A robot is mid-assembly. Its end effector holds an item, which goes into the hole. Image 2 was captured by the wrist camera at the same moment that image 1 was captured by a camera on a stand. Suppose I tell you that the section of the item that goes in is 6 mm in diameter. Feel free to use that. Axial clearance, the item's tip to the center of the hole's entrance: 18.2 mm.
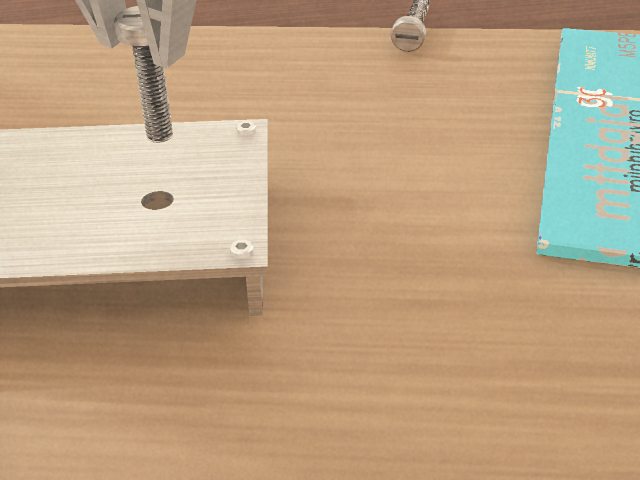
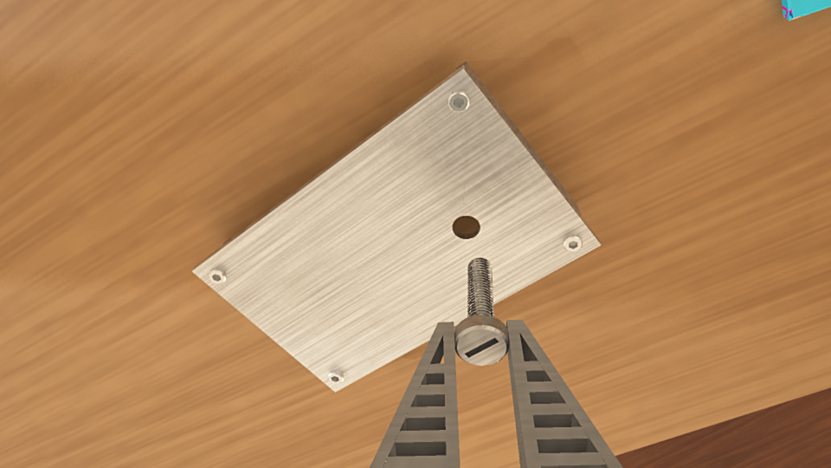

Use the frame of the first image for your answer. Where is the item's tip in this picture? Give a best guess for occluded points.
[159, 136]

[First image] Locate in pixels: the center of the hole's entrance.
[157, 200]

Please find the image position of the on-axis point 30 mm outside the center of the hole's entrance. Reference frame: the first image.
[139, 85]

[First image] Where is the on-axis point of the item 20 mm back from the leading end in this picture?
[147, 52]

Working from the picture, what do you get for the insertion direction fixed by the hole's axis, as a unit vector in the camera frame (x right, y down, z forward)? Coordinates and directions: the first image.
[0.02, 0.79, 0.61]

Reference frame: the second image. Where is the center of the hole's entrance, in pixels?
[466, 227]

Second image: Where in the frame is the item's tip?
[479, 266]

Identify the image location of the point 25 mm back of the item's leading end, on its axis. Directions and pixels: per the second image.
[481, 337]

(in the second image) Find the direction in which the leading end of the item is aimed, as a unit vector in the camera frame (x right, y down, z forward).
[0.07, -0.55, 0.83]

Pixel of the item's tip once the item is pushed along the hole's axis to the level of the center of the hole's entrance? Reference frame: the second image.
[478, 226]

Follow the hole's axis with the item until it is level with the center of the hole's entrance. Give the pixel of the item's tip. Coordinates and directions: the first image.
[169, 203]

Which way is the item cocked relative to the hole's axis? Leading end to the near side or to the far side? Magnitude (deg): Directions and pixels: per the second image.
0°

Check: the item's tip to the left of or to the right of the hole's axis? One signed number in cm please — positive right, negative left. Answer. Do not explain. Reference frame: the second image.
+0.34

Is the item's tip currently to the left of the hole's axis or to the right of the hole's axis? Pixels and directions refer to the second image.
right

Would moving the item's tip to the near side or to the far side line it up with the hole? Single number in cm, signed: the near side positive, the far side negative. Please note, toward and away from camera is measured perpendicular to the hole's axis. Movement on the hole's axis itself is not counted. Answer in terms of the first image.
-0.21

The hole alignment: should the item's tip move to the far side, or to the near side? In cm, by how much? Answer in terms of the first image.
far side, 0.21 cm
